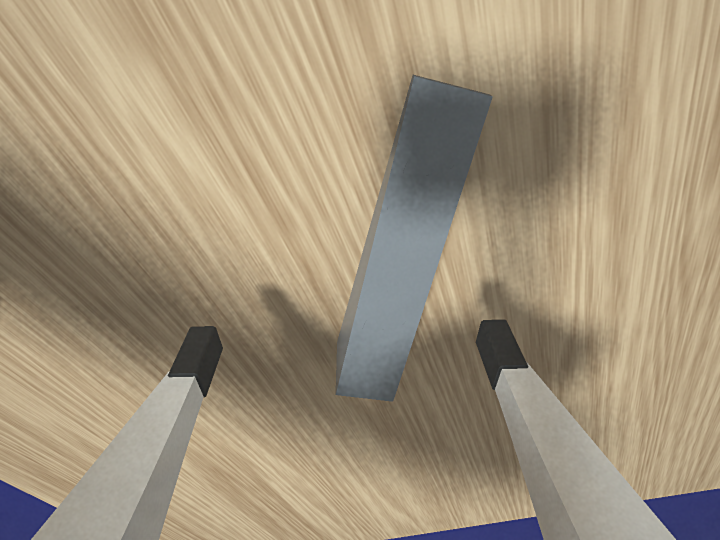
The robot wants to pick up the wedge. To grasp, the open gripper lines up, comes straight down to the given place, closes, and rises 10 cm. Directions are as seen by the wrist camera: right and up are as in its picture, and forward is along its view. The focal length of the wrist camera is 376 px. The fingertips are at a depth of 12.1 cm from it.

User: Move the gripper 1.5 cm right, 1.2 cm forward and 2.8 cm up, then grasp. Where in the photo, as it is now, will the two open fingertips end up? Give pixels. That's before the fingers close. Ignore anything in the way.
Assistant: [276, 250] and [510, 245]

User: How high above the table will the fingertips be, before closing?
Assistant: 1.3 cm

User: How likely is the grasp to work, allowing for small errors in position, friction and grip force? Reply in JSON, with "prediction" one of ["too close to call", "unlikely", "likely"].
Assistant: {"prediction": "too close to call"}
